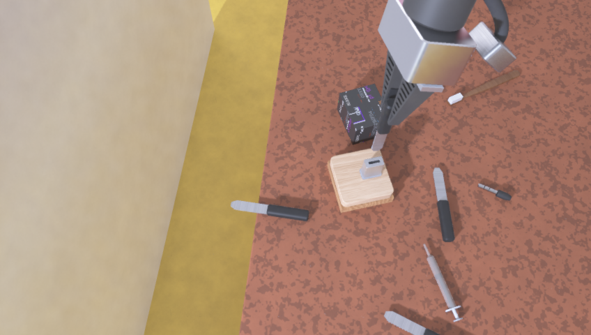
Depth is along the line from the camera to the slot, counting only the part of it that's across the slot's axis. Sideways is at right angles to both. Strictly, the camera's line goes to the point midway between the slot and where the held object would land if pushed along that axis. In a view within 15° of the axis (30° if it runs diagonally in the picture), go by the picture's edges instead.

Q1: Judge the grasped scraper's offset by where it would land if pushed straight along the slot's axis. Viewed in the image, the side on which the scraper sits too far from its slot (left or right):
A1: Left
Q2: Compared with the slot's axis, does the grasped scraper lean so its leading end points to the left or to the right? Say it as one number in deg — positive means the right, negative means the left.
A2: 0
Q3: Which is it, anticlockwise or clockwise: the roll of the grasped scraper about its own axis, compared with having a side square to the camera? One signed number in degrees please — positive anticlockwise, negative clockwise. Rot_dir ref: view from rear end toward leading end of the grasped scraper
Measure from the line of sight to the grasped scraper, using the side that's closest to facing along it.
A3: +29
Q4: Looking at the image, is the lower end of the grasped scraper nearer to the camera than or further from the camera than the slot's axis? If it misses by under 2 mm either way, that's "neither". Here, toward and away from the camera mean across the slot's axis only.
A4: further
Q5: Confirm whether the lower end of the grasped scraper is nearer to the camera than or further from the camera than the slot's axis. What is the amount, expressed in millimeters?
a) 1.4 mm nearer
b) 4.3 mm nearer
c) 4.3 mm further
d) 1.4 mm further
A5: c
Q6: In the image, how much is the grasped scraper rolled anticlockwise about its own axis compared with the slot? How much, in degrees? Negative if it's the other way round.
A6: -5
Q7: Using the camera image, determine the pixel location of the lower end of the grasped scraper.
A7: [375, 150]
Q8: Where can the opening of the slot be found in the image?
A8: [374, 161]
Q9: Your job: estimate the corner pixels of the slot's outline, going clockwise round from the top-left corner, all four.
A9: [368, 161], [379, 159], [380, 161], [369, 164]
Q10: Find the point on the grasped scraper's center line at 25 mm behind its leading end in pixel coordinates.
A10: [378, 141]
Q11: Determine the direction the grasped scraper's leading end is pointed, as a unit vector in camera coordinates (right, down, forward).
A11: [-0.01, 0.44, 0.90]
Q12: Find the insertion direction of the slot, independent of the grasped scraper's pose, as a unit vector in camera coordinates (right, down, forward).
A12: [-0.01, 0.44, 0.90]
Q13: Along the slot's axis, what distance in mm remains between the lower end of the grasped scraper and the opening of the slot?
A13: Can't tell exactly at this size: roughly 6 to 74 mm. A closer look would help.
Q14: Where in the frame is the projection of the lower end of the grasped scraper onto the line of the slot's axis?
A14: [377, 154]
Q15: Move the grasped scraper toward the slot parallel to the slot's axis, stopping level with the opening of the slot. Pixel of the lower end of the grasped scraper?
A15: [373, 158]
